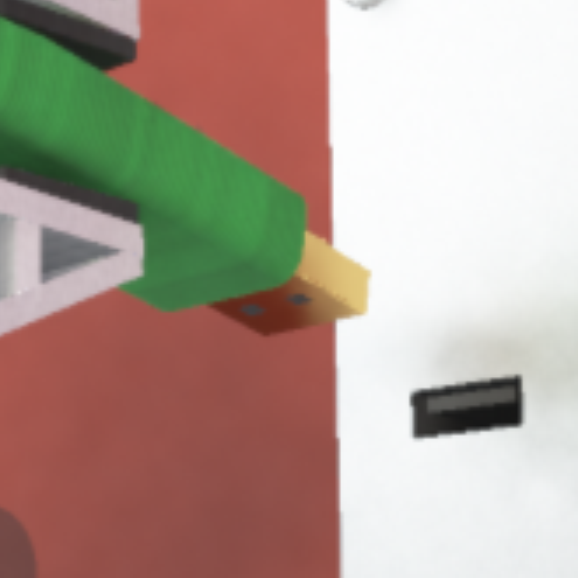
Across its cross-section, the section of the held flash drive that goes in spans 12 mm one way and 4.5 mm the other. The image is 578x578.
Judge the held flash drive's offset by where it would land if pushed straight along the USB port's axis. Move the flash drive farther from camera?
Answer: No
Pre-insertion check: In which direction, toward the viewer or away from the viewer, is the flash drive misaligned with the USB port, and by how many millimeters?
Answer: Away from the viewer, 11 mm
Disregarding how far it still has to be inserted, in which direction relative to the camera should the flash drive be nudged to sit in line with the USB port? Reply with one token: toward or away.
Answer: toward
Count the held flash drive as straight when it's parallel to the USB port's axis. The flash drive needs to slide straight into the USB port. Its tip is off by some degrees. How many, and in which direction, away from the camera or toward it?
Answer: 5 degrees, toward the camera.
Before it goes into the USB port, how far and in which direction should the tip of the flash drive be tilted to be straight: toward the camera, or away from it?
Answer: 5° away from the camera
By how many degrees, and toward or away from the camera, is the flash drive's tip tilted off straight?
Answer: 5 degrees, toward the camera.
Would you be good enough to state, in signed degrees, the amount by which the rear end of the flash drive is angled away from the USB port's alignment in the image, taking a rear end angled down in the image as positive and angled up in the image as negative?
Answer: -11°
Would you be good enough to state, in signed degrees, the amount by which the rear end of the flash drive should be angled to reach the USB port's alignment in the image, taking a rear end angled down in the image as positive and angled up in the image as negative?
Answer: +11°
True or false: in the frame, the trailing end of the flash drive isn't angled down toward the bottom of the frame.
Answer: True
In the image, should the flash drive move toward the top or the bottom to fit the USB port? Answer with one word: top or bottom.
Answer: bottom
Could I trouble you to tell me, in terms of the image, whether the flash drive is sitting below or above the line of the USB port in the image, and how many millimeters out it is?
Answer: Above, 6 mm
